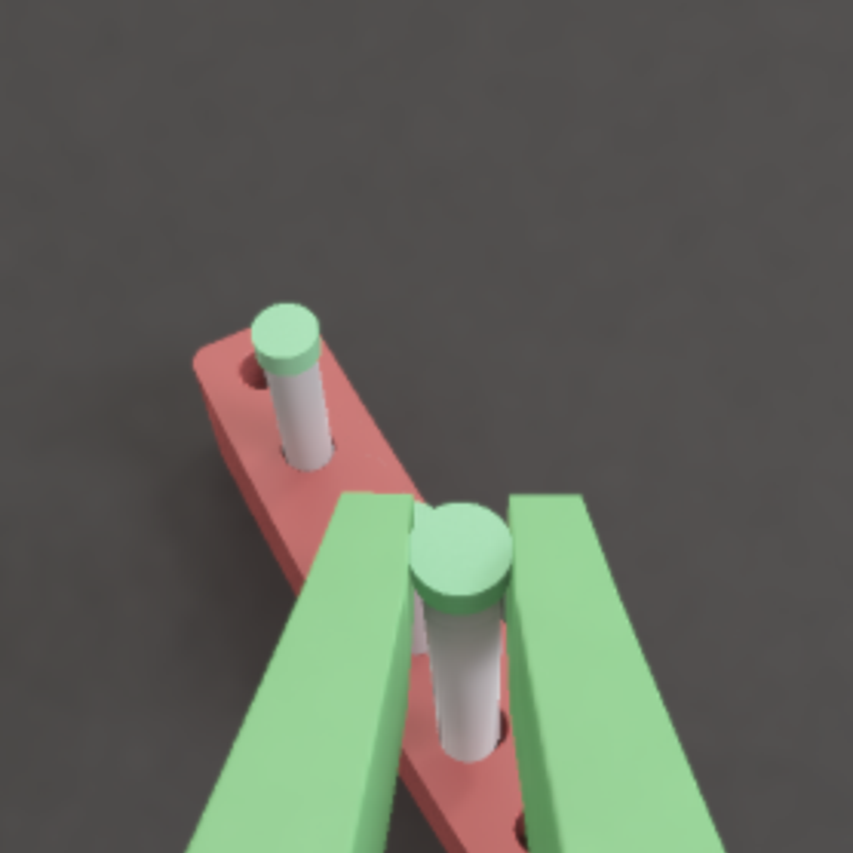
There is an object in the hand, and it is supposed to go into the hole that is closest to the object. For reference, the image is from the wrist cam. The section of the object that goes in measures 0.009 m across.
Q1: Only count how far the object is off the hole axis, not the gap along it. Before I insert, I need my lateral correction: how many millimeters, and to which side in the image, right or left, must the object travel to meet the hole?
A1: 1.4 mm, right
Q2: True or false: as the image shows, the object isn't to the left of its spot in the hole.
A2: False
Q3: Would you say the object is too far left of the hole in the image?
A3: Yes
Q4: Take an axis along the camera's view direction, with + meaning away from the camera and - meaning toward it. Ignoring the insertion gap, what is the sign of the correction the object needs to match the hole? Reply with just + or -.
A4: +
